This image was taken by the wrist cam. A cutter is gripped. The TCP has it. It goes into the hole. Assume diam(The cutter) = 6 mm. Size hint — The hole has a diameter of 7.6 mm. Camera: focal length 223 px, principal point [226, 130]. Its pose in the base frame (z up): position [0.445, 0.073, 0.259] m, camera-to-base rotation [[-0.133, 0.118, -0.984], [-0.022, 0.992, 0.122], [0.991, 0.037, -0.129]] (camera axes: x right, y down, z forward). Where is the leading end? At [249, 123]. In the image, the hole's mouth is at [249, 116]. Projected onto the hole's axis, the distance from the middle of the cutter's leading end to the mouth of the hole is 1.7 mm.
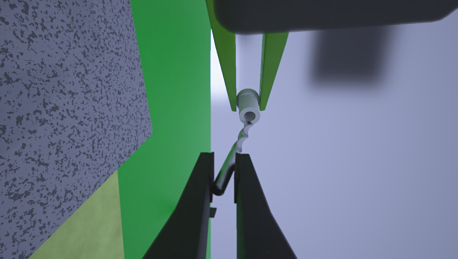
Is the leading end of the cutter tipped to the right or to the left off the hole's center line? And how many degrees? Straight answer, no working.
Right, 15.3°

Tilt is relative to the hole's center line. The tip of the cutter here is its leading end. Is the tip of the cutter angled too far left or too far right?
Too far right

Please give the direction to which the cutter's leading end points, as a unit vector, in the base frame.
[-0.91, -0.39, 0.18]

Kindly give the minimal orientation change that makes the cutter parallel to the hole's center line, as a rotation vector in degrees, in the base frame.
[7, -14, 7]

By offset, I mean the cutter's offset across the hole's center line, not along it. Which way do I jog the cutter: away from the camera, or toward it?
toward

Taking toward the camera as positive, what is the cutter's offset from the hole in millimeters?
-4.0 mm

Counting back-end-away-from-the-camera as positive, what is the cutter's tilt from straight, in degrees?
-8.9 degrees

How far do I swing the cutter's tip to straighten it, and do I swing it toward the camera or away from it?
8.9°, toward the camera

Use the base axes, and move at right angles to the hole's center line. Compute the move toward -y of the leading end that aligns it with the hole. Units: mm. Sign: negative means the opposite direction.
3.5
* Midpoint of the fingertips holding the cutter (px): [224, 164]
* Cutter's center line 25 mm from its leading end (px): [239, 143]
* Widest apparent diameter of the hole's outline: 12 px
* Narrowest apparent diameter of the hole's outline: 10 px
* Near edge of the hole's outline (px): [249, 111]
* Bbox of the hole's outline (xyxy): [243, 111, 255, 121]
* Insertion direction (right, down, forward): [0.02, -0.60, 0.80]
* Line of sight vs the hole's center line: 33.5°
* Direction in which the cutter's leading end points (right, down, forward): [0.30, -0.48, 0.82]
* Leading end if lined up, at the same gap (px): [249, 117]
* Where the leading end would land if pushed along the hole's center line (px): [249, 121]
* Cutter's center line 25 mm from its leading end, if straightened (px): [252, 148]
